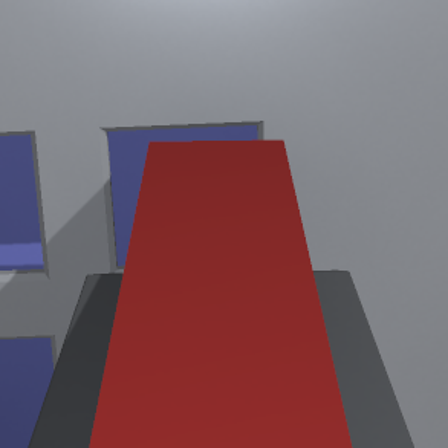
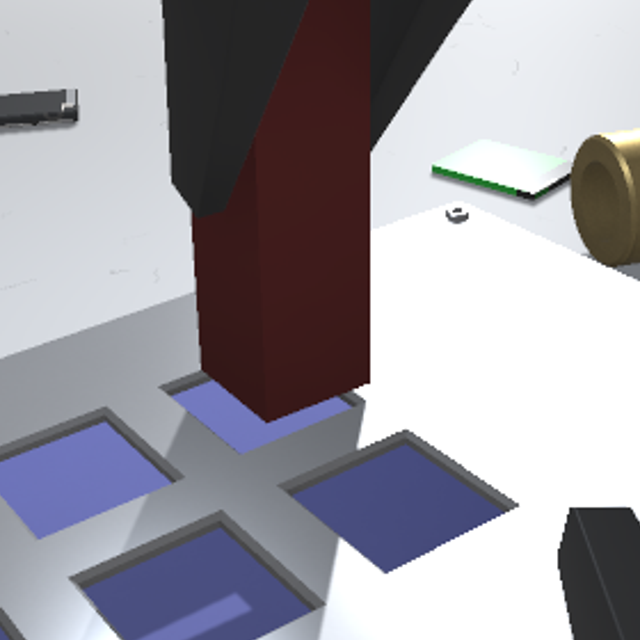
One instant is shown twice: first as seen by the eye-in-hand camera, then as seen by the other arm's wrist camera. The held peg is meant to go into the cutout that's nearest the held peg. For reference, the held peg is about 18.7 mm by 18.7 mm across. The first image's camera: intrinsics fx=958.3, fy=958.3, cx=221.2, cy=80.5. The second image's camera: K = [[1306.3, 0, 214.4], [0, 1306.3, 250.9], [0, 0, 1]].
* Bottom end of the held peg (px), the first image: (217,203)
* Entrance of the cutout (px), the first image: (185,201)
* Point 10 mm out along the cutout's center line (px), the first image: (183,229)
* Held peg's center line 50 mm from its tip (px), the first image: (219,414)
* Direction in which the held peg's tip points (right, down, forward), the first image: [-0.01, -0.26, 0.96]
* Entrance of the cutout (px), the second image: (260,393)
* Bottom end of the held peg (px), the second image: (284,376)
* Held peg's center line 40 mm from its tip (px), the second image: (275,131)
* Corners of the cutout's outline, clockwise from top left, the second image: (164,387), (276,344), (359,400), (241,450)
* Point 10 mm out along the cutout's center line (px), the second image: (257,336)
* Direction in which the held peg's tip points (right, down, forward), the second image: [0.05, 0.90, 0.43]
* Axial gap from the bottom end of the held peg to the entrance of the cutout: 1.4 mm
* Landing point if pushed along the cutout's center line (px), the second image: (284,384)
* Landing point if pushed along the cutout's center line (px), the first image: (217,199)
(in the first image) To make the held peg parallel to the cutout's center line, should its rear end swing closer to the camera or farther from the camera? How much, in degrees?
0°
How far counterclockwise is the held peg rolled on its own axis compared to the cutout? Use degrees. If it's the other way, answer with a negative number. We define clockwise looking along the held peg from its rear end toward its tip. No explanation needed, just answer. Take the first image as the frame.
-2
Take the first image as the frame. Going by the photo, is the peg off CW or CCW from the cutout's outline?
It's off 2° CW.
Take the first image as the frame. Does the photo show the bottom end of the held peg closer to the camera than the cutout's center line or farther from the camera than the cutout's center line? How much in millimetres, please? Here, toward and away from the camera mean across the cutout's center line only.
Closer, 0.4 mm
